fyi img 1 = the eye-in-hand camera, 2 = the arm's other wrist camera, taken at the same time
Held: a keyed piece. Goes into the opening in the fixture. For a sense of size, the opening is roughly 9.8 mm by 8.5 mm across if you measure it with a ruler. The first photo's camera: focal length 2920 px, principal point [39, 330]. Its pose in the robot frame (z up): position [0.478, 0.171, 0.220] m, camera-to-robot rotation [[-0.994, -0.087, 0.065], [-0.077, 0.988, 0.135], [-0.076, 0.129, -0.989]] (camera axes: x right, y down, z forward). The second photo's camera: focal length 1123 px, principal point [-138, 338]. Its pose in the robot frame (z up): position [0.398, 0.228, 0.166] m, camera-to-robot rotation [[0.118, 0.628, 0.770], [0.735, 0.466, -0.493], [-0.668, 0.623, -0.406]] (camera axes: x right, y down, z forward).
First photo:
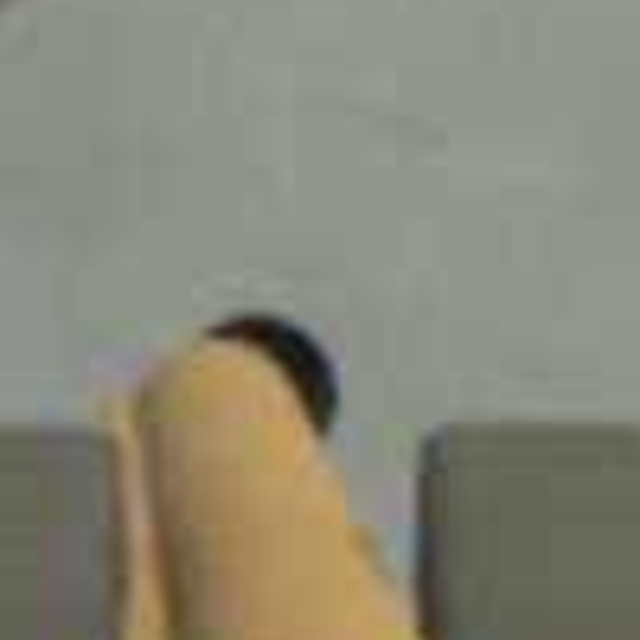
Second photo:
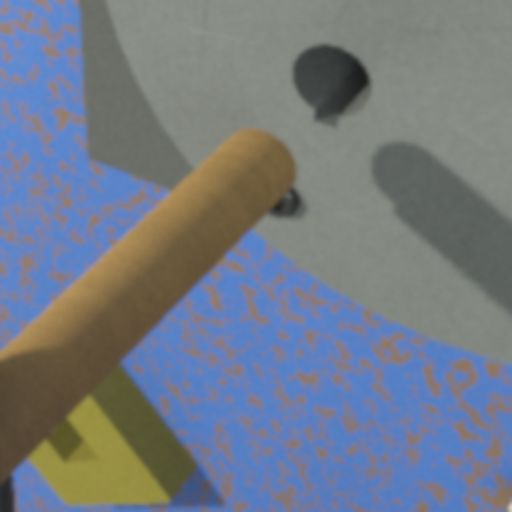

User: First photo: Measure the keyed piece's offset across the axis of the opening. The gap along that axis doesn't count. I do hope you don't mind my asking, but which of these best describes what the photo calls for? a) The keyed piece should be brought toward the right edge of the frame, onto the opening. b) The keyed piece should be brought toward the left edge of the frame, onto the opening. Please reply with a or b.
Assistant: a
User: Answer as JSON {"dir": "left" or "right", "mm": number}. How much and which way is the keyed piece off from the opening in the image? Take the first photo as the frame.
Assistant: {"dir": "left", "mm": 2}
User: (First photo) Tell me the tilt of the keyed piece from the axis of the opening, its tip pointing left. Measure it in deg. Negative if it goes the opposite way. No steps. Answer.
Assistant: +4
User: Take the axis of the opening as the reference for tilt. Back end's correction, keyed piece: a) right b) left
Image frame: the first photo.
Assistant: b
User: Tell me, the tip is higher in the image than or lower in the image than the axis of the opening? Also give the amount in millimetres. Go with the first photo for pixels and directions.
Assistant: Higher, 1 mm
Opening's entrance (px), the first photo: [256, 395]
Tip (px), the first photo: [213, 422]
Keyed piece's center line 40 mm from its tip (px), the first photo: [274, 611]
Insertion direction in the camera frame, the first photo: [0.08, -0.13, 0.99]
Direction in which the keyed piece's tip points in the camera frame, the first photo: [0.01, -0.13, 0.99]
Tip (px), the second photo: [259, 163]
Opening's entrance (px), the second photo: [331, 81]
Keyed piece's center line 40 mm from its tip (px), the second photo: [13, 403]
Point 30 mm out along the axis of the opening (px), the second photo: [169, 253]
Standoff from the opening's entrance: 13 mm
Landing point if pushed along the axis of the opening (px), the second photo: [323, 95]
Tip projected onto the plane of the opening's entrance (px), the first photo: [217, 383]
